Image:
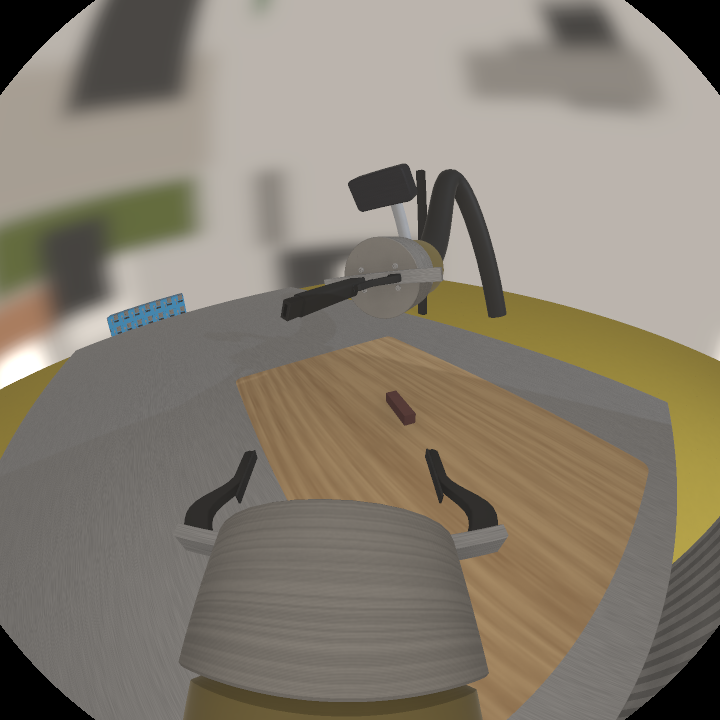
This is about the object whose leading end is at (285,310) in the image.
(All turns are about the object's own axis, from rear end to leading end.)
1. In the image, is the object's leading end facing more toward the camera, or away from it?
Toward

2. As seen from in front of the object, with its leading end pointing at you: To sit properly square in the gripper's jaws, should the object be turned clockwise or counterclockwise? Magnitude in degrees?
Counterclockwise, 30 degrees
